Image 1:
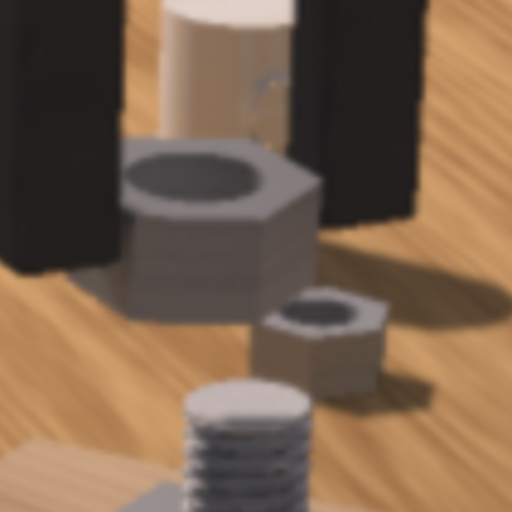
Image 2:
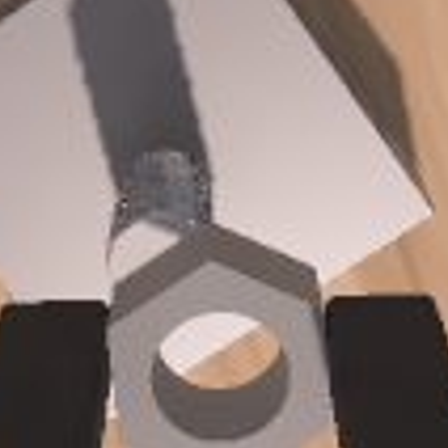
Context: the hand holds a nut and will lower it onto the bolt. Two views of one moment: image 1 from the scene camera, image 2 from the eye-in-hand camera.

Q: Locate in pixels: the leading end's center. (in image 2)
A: x=219, y=328
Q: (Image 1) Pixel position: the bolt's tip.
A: x=249, y=401
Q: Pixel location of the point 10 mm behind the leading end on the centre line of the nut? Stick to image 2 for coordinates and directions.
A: x=220, y=377
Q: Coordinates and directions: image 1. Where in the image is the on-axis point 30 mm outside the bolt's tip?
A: x=261, y=81
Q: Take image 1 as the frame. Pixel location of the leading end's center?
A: x=189, y=284
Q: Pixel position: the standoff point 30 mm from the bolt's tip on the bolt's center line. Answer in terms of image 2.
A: x=149, y=422
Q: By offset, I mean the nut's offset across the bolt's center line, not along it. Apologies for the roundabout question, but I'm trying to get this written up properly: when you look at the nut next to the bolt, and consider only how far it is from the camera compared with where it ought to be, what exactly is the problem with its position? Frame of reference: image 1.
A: It's too close to the camera
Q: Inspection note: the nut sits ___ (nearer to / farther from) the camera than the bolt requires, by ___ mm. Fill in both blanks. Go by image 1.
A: Nearer to, 2 mm
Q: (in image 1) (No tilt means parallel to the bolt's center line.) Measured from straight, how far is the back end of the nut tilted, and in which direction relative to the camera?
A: 2.6°, toward the camera
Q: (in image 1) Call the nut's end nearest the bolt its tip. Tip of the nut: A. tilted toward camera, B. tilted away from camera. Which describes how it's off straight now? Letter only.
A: B
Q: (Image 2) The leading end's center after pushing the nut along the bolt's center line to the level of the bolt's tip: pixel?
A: x=218, y=275
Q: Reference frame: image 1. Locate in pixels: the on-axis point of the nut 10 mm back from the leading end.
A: x=195, y=179
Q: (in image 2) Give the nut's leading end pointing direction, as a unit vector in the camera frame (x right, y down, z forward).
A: [-0.02, -0.18, 0.98]
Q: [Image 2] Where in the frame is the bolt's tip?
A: x=161, y=266
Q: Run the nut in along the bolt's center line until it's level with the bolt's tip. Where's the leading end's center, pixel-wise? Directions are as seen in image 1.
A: x=185, y=407
